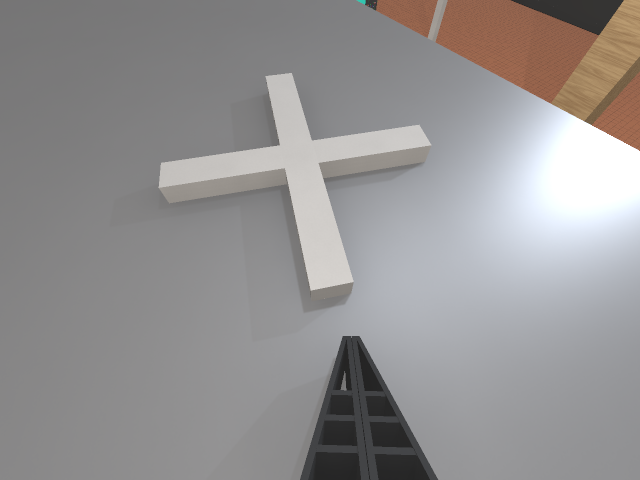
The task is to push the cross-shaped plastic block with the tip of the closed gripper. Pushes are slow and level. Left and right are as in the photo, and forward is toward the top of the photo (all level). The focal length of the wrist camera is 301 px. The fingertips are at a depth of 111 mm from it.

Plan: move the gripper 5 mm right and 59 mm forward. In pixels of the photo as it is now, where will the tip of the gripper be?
(354, 220)

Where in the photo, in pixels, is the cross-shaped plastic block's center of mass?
(299, 162)

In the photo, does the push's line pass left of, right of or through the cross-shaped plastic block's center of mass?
Right of it

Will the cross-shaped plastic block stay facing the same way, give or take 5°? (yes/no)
no
